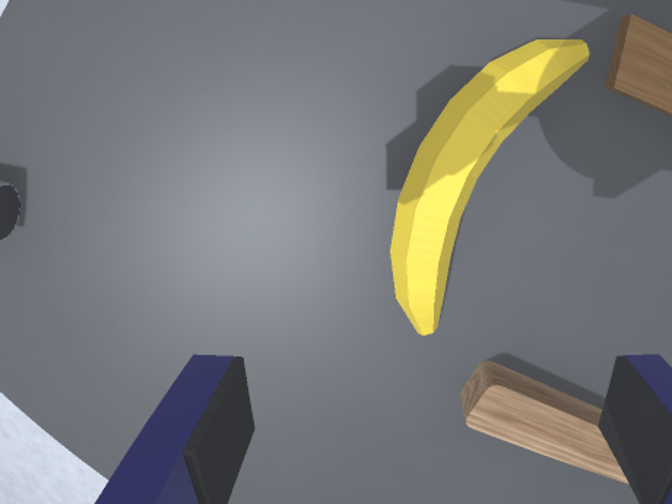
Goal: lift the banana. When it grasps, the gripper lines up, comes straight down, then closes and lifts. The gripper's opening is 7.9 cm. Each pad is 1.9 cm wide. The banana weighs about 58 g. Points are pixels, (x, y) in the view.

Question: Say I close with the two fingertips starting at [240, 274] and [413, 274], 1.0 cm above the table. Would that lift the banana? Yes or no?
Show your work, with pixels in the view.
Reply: Way in: a finger hits the banana at [437, 264].
Answer: No
